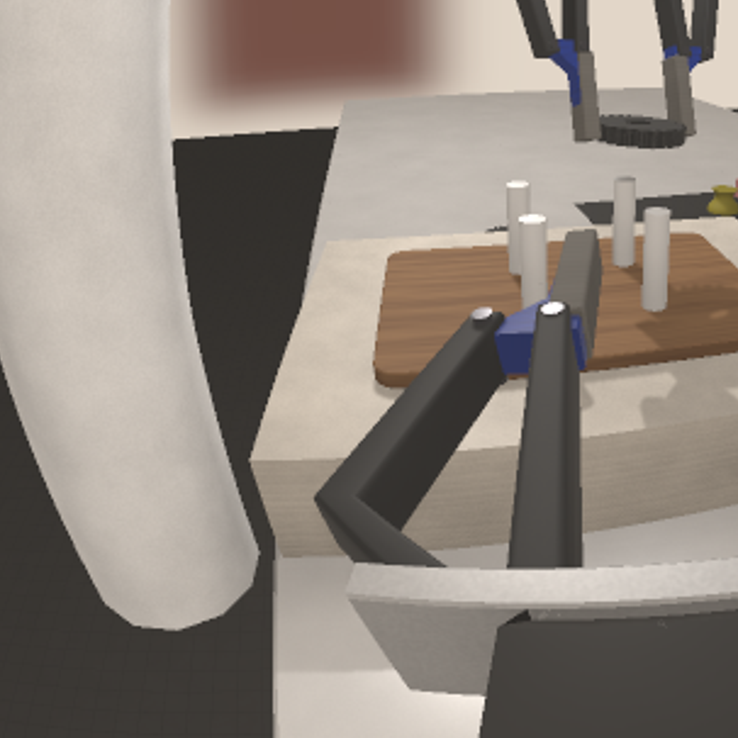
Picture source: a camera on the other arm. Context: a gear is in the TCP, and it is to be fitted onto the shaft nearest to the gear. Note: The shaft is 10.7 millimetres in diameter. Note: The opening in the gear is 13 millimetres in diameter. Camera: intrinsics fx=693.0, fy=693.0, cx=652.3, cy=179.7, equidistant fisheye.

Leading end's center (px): (636, 139)
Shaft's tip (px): (624, 179)
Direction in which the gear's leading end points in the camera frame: [-0.08, 0.97, 0.23]
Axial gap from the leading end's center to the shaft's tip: 18.8 mm
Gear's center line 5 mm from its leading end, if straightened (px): (637, 129)
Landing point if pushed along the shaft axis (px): (635, 177)
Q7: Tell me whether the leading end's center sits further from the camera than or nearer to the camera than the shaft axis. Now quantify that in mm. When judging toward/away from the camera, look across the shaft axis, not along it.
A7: Hard to tell from this view: probably between 7.0 mm nearer and 12.0 mm further. I'd look again from closer, or from another side.
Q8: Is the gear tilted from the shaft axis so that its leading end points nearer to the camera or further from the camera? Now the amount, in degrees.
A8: Nearer, 2 degrees
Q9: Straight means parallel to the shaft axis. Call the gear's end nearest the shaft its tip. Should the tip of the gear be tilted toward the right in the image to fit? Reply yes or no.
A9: yes
